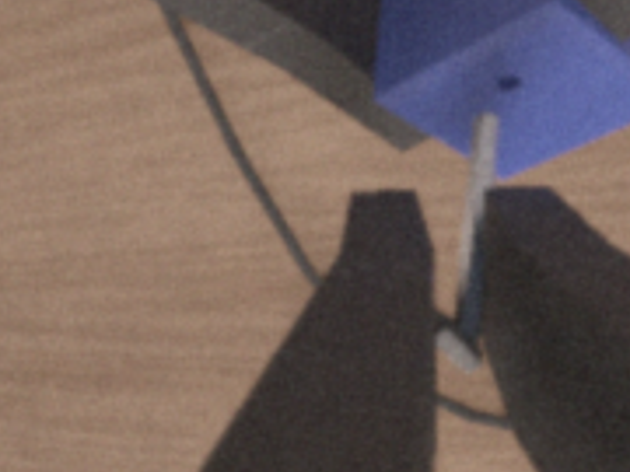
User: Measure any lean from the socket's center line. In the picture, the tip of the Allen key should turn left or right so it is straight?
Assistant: left

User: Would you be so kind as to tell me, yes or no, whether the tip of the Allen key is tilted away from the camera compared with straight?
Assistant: No

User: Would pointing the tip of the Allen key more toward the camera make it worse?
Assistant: Yes

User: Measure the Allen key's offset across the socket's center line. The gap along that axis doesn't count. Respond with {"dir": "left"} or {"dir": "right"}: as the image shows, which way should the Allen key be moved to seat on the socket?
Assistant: {"dir": "right"}

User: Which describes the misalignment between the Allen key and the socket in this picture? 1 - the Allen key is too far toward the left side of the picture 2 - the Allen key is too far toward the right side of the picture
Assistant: 1
